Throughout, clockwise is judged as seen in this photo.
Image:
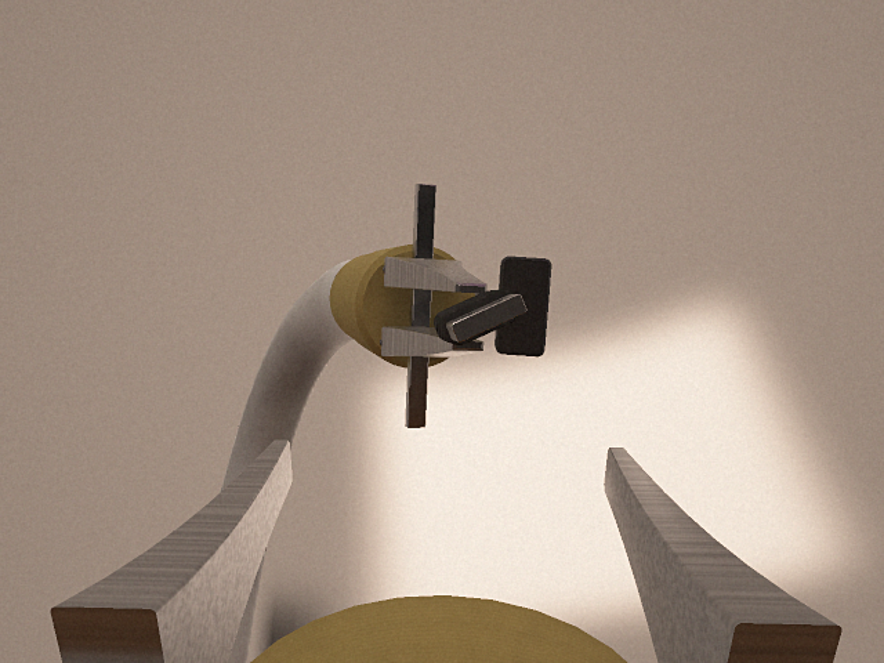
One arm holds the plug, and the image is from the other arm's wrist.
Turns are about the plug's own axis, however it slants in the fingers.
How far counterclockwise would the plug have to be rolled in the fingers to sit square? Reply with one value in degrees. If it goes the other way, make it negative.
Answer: -26
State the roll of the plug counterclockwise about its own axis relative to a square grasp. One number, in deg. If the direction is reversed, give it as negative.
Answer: 26
